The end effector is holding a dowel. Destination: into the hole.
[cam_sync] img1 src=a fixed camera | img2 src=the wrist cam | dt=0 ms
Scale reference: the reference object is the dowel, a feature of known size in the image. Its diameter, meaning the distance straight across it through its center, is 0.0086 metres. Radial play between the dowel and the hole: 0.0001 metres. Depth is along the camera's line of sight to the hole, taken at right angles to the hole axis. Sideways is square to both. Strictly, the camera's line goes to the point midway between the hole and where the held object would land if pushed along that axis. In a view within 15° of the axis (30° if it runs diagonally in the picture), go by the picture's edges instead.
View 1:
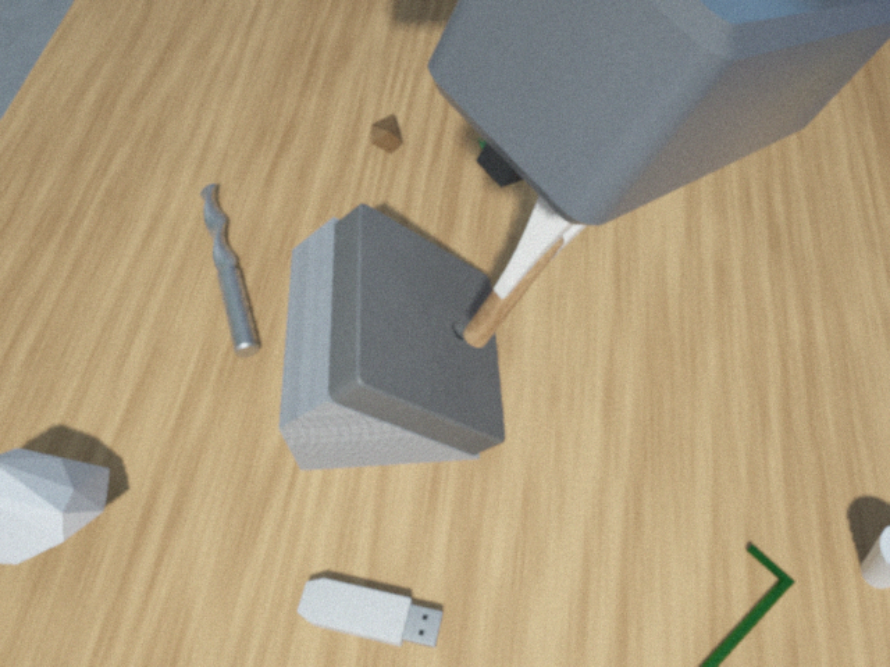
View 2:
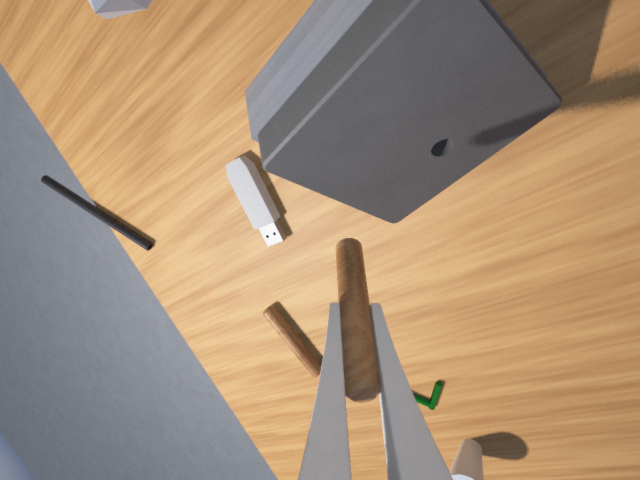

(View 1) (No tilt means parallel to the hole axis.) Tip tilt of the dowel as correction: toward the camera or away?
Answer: As correction, the tip should be tilted 10.7° toward the camera.
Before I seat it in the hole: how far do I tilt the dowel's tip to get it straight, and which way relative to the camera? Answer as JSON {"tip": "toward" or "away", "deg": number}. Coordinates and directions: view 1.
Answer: {"tip": "toward", "deg": 10.7}
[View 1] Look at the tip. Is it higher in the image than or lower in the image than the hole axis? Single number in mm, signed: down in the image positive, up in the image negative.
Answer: 5.3
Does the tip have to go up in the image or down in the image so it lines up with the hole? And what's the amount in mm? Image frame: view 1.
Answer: Up, 5.3 mm
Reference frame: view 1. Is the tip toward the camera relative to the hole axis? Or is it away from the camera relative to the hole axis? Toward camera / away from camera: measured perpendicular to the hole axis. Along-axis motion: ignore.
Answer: Toward
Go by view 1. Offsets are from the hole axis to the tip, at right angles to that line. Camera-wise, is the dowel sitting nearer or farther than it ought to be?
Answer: nearer
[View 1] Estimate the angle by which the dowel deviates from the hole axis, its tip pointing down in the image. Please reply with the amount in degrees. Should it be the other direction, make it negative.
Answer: 17.6
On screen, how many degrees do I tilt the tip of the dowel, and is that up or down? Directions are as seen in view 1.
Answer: 17.6°, up
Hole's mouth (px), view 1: (459, 330)
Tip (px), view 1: (473, 339)
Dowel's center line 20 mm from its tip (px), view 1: (501, 301)
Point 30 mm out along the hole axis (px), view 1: (516, 297)
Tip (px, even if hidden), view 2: (348, 245)
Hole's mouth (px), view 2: (442, 147)
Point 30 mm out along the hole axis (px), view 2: (474, 211)
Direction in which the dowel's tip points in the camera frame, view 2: [-0.02, -0.62, 0.78]
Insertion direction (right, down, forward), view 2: [-0.19, -0.82, 0.54]
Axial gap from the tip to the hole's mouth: 32.2 mm
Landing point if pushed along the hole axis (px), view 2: (328, 172)
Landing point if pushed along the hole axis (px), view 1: (408, 375)
